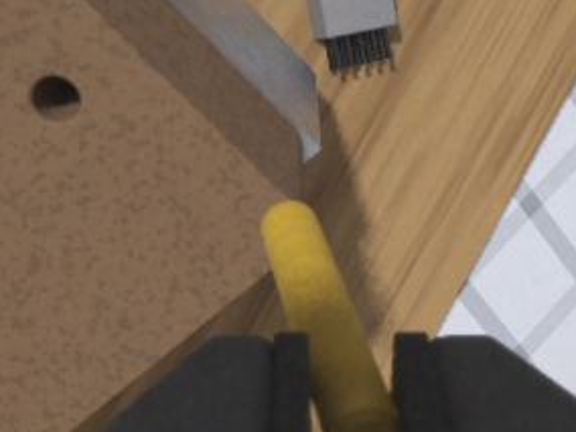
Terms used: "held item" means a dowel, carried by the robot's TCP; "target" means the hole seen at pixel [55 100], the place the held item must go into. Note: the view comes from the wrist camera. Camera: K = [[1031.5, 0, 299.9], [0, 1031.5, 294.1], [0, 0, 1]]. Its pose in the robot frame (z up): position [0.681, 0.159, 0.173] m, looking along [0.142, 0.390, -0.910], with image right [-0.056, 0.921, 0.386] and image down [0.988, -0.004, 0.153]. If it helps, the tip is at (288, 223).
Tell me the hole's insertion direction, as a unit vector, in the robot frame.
[-0.39, 0.33, -0.86]

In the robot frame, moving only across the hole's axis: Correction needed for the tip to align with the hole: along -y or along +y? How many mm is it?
24 mm -y

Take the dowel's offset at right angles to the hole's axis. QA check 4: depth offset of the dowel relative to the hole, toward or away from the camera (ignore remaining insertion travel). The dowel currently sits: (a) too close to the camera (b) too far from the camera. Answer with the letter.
a

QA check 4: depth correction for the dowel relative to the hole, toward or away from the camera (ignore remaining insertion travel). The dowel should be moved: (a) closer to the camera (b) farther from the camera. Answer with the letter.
b

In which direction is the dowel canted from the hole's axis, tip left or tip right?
left

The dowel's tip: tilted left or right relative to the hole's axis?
left

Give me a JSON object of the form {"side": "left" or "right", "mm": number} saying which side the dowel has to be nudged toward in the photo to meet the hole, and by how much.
{"side": "left", "mm": 24}

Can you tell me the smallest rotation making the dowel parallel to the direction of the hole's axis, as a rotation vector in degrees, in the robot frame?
[9, 2, -3]

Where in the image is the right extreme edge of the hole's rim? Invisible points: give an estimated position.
(79, 107)

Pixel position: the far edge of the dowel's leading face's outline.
(282, 241)

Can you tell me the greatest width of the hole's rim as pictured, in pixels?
51

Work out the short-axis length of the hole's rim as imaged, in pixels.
44

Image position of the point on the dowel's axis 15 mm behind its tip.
(322, 318)

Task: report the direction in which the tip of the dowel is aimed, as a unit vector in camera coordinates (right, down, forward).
[-0.17, -0.52, 0.84]

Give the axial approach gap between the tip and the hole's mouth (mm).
32

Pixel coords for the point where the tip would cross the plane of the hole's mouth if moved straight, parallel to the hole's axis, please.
(288, 90)
